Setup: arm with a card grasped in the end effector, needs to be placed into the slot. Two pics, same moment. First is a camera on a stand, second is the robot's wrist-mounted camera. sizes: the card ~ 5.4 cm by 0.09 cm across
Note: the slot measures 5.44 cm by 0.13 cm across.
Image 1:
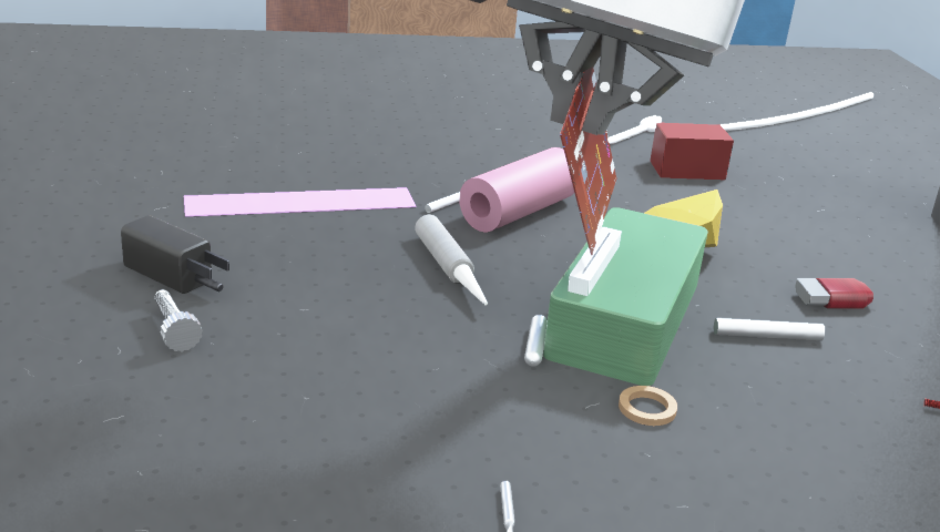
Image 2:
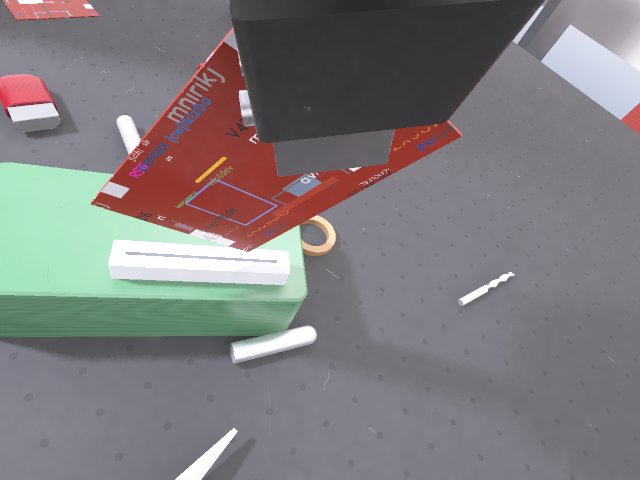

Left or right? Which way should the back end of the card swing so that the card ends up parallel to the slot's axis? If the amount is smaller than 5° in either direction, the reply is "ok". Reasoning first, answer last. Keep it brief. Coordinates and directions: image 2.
Lower end at (180, 230)
30 mm back along its center line: (230, 193)
If it were straight, that would be at (182, 165)
The difference has a component of 50.8 px right
At about 3.79 px/mm, that's 50.8 / 3.79 = 13.4 mm
Its back end leans asin(13.4 / 30) = 27° that way, so its lower end points left
So: left

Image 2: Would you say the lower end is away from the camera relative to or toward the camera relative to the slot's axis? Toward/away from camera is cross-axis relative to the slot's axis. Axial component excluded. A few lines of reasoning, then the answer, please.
Image 2: lower end at (180, 230), slot at (206, 257)
Image 1: lower end at (604, 216), slot at (596, 252)
Let g be the gap along the axis, d the offset away from image 2's camera, and s the offset to the right in image 2
s ≈ -9.4 mm
In image 2 it looks 7.9 mm out along the axis: 0.54 g + 0.84 d + 0.05 s = 7.9
In image 1 it looks 19.2 mm out along the axis: 0.9 g - 0.09 d - 0.43 s = 19.2
Solving: g = 16.8 mm, d = -0.8 mm
So: toward

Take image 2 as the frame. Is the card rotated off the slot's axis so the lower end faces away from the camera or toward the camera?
away

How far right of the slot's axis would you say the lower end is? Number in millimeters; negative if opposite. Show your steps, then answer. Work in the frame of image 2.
Lower end at (180, 230), slot at (206, 257)
Gap along the axis ≈ 16.8 mm
Pushed straight in, it lands at (179, 258)
Its miss has a component of 26.8 px left
Scale that way ≈ 2.85 px/mm
Offset = 26.8 / 2.85 = 9.4 mm
So: -9.4

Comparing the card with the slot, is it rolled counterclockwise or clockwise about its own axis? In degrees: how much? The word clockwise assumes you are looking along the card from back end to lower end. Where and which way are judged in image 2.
1° counterclockwise
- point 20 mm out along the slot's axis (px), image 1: (601, 217)
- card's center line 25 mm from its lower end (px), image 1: (596, 183)
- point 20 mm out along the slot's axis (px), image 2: (210, 225)
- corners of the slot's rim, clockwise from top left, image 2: (129, 251), (275, 260), (275, 263), (128, 254)
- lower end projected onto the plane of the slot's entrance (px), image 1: (599, 245)

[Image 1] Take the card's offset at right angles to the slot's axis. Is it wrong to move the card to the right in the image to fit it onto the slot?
Yes

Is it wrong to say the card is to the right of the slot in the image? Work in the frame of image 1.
No
